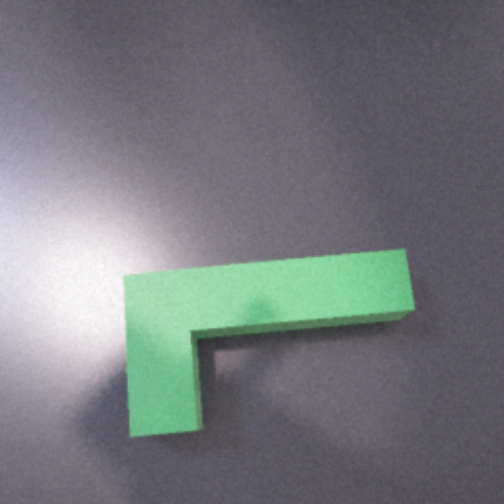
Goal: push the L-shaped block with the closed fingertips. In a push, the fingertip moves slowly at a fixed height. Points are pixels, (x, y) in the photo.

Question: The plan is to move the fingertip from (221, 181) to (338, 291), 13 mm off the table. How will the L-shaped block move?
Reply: It slides, and turns clockwise by about 20° (seen from above).
